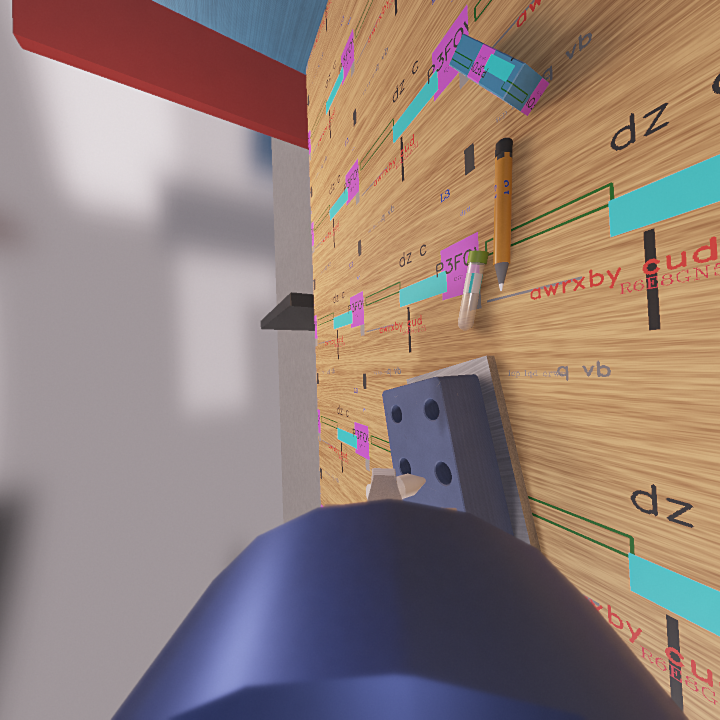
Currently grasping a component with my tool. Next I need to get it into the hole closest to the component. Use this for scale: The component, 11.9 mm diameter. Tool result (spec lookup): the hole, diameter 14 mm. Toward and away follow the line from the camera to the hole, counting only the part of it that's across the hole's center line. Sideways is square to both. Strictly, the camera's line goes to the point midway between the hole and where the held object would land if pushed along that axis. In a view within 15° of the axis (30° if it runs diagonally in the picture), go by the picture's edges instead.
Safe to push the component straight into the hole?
Yes. It's lined up and straight, so slide it straight in.
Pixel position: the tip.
(424, 480)
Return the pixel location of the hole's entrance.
(442, 473)
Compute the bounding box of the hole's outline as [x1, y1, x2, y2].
[434, 461, 451, 485]
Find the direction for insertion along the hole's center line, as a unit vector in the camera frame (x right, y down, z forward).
[0.88, -0.02, 0.48]
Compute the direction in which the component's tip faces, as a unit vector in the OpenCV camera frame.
[0.88, -0.02, 0.48]
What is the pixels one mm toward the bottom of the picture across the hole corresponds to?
1.8
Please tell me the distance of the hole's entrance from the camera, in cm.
19.8 cm
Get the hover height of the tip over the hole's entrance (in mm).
16 mm
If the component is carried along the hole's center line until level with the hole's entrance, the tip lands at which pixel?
(443, 474)
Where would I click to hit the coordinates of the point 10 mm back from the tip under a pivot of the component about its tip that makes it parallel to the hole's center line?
(411, 484)
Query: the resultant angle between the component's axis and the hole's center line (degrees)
0°
